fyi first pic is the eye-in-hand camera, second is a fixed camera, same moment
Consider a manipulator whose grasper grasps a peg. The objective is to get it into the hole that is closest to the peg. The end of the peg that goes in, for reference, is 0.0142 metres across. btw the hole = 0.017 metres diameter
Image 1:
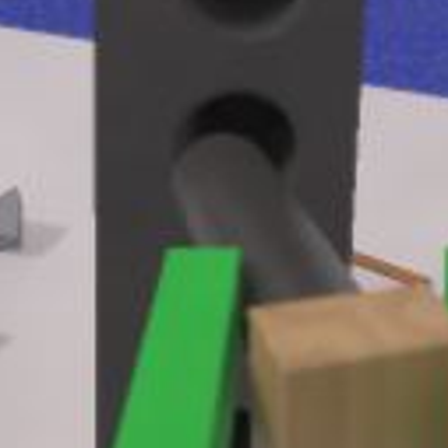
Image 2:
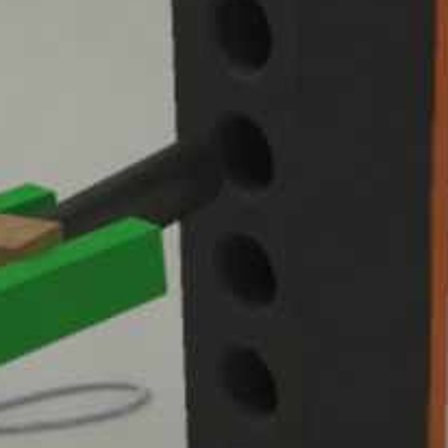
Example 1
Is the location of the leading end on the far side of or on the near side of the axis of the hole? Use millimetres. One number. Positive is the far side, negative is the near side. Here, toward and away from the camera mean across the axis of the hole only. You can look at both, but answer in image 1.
0.8
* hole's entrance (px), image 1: (238, 149)

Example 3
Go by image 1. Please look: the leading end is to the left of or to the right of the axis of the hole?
left

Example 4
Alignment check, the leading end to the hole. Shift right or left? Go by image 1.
right
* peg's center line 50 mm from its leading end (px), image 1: (322, 348)
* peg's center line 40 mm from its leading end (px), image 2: (77, 236)

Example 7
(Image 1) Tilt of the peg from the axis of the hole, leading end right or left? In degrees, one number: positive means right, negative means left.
-16.9
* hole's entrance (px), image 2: (241, 157)
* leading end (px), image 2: (193, 171)
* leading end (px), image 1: (220, 181)
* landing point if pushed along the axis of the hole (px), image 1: (227, 151)
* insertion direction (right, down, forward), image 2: [0.73, -0.22, 0.65]
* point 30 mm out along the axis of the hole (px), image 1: (222, 231)
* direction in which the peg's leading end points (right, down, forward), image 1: [-0.31, -0.26, 0.91]
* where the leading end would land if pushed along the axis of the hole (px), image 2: (235, 157)
